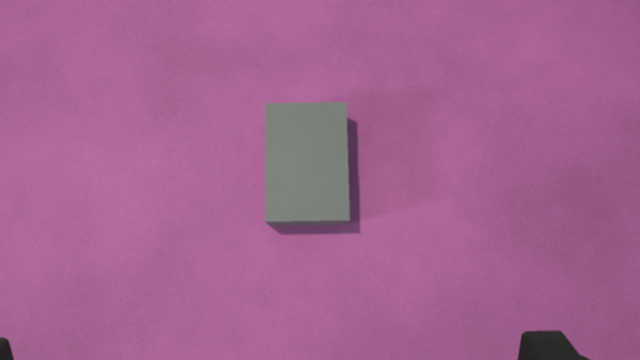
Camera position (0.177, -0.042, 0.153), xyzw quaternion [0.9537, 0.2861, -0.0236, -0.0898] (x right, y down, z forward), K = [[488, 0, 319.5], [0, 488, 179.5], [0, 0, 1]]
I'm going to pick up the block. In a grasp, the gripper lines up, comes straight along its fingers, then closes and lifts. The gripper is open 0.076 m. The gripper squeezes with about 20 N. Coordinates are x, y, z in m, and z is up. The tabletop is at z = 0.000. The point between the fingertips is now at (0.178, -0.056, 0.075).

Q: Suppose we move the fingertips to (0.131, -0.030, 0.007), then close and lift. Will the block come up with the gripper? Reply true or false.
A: false

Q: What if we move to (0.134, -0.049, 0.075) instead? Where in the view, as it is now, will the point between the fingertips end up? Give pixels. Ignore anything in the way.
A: (73, 159)

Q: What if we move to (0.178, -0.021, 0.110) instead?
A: (448, 81)

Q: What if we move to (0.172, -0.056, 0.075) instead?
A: (234, 331)

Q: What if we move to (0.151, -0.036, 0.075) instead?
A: (201, 153)

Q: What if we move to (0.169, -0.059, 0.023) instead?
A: (252, 309)

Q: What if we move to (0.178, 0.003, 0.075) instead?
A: (463, 51)
